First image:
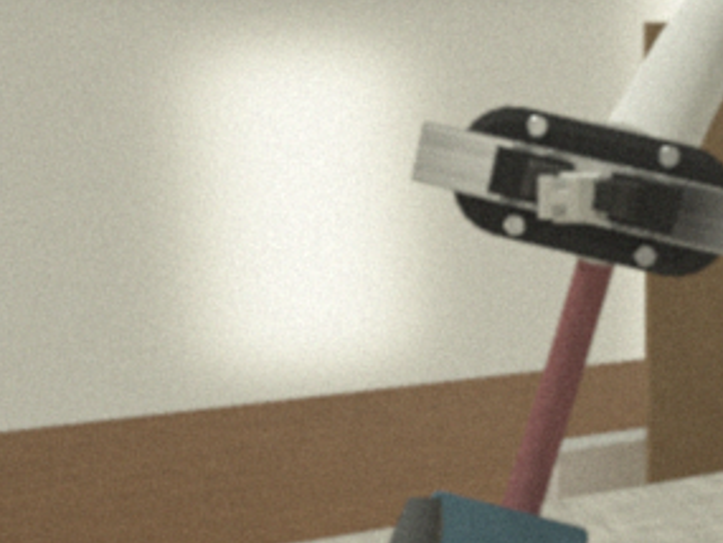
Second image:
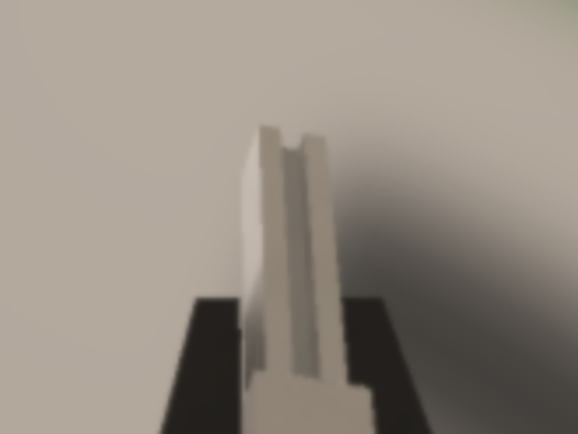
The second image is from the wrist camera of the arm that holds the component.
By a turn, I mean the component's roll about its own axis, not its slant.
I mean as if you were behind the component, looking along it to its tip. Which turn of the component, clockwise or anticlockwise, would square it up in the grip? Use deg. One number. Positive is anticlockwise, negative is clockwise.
+14
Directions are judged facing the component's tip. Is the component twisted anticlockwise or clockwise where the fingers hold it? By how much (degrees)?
14° anticlockwise
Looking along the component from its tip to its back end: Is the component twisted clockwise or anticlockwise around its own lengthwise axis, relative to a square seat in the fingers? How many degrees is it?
14° anticlockwise
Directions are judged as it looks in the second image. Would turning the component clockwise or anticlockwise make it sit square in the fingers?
Anticlockwise
